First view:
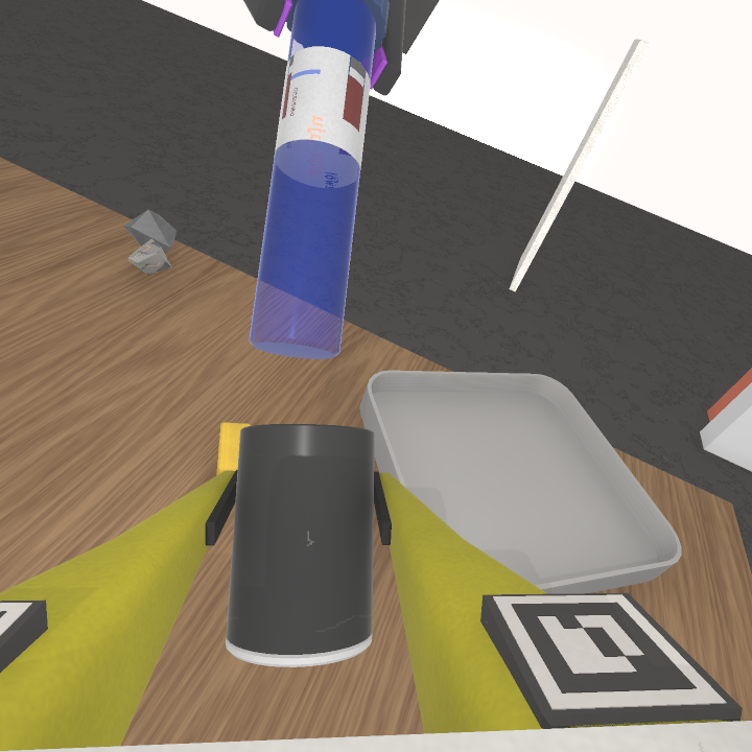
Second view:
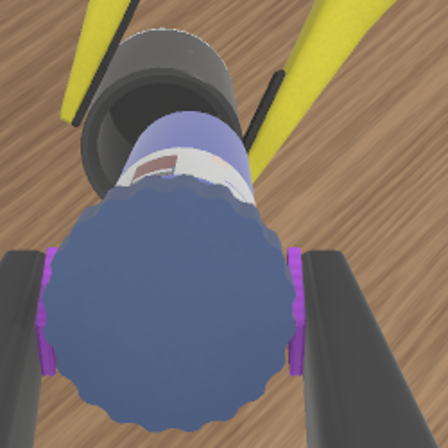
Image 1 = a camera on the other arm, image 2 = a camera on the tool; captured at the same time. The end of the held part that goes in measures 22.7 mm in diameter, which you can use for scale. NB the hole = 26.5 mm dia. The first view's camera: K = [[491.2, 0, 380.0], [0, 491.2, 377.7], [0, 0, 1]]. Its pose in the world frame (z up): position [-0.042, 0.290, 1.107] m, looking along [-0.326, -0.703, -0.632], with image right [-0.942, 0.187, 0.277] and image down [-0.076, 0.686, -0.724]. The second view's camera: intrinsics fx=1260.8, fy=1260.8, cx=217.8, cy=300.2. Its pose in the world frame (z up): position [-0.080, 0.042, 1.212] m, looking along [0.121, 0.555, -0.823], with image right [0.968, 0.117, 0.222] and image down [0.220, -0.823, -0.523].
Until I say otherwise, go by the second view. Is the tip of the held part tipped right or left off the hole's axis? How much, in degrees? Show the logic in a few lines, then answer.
Tip at (189, 170)
50 mm back along its center line: (182, 222)
If it were straight, that would be at (192, 259)
The difference has a component of 10.2 px left
At about 6.61 px/mm, that's 10.2 / 6.61 = 1.5 mm
Its tail end leans asin(1.5 / 50) = 2° that way, so its tip points right
Answer: Right, 2°
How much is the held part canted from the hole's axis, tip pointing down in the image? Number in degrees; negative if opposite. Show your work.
Tip at (189, 170)
50 mm back along its center line: (182, 222)
If it were straight, that would be at (192, 259)
The difference has a component of 36.6 px up in the image
At about 6.27 px/mm, that's 36.6 / 6.27 = 5.8 mm
Its tail end leans asin(5.8 / 50) = 7° that way, so its tip points down in the image
Answer: +7
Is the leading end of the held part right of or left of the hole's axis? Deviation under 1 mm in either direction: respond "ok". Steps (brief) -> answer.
Tip at (189, 170), hole at (162, 149)
Gap along the axis ≈ 19.8 mm
Pushed straight in, it lands at (188, 144)
Its miss has a component of 26.3 px right
Scale that way ≈ 4.92 px/mm
Offset = 26.3 / 4.92 = 5.3 mm
Answer: Right
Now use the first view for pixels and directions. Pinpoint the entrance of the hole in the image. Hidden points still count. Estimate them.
(308, 431)
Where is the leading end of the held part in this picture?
(294, 351)
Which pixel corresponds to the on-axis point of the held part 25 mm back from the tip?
(306, 256)
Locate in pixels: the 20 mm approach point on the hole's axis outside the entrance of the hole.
(311, 354)
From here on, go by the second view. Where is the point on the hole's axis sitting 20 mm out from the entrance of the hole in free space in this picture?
(161, 176)
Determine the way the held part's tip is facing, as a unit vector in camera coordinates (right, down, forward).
[0.00, -0.26, 0.97]
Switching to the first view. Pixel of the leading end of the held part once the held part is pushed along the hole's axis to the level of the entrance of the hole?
(290, 429)
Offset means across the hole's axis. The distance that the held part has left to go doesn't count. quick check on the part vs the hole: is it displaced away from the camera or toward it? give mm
toward the camera, 3.1 mm
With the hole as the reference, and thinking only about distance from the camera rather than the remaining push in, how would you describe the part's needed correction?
Further from the camera
